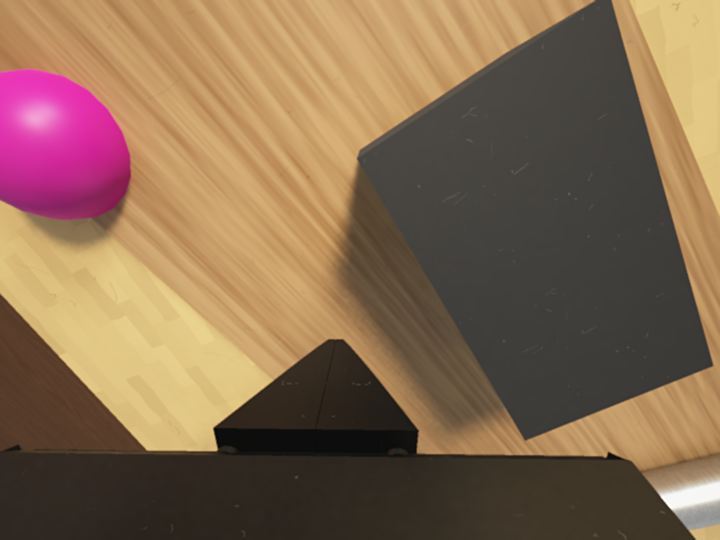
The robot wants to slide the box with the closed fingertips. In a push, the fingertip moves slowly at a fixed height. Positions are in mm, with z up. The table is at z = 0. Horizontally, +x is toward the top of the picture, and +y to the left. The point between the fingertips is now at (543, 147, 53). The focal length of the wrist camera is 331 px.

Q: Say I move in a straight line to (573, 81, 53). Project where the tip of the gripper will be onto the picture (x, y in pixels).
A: (528, 274)

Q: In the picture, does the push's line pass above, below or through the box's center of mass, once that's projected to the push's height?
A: Through it

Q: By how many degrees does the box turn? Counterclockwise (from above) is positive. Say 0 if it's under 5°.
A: 0

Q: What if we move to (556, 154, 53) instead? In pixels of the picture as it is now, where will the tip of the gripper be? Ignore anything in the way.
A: (314, 317)

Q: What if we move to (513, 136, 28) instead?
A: (364, 370)

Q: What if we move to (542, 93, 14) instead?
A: (453, 303)

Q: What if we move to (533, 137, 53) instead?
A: (362, 370)

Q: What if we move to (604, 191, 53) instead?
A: (186, 179)

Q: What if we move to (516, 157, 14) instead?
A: (323, 346)
